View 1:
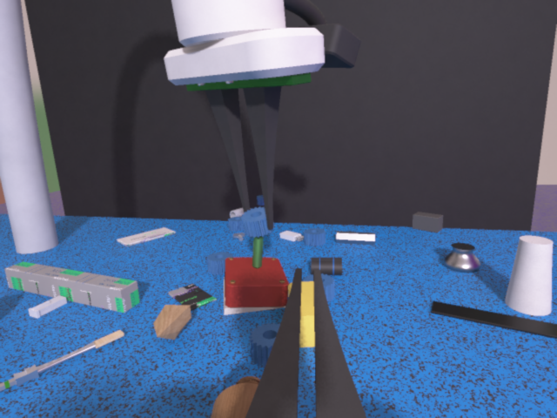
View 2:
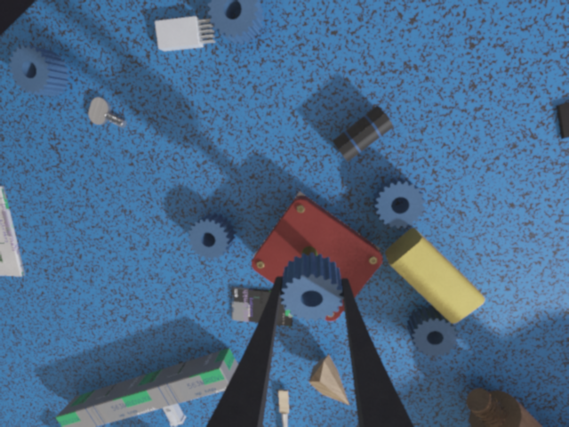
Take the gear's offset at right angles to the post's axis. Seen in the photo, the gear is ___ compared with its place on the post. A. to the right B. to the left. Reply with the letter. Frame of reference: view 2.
A
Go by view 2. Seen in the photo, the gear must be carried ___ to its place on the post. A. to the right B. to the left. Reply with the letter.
B
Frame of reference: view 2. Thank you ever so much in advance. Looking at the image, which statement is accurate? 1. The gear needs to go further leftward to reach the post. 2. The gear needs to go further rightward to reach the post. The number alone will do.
1
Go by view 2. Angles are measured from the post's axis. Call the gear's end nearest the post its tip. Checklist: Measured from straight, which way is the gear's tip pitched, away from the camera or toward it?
The tip is pitched 20° toward the camera.
